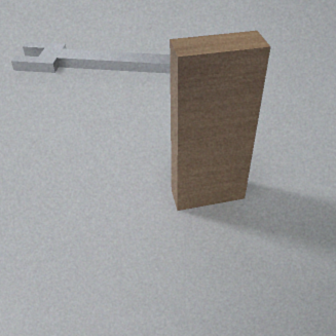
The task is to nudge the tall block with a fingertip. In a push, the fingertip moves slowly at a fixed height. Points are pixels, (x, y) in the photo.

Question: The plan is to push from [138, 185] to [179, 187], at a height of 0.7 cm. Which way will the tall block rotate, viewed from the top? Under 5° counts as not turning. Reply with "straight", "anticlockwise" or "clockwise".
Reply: straight
